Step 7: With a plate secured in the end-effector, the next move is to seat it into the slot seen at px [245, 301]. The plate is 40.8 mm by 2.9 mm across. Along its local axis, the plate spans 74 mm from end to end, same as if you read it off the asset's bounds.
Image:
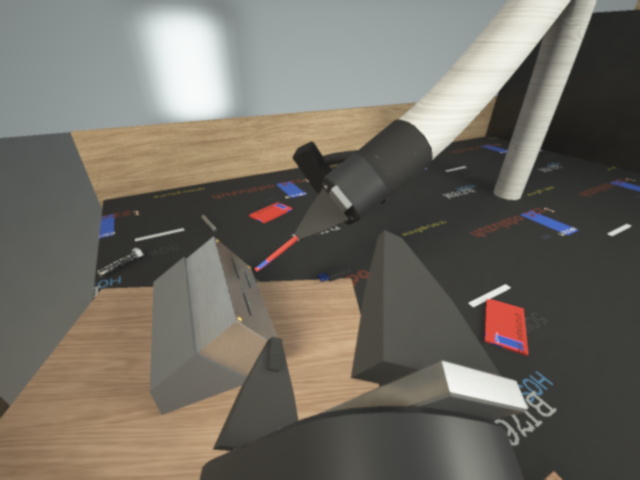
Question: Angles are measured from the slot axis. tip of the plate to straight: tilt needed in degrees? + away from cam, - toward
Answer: -5°
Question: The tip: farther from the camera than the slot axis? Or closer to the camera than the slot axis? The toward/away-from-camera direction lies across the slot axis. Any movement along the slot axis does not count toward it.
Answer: farther
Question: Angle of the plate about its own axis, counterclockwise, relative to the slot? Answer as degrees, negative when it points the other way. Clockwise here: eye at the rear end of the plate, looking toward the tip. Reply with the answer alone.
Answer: -39
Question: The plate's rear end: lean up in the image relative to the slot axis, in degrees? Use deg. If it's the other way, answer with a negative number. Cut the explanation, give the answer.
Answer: 0
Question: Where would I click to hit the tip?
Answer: x=261, y=266
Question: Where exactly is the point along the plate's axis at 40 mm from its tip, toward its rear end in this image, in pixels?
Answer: x=290, y=242
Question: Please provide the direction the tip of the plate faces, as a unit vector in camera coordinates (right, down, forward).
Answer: [-0.78, 0.62, 0.09]
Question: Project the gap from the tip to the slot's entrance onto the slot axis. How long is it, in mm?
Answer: 29.9 mm
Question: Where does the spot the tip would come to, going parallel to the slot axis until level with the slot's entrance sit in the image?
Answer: x=239, y=285
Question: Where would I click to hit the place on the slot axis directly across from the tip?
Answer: x=269, y=282
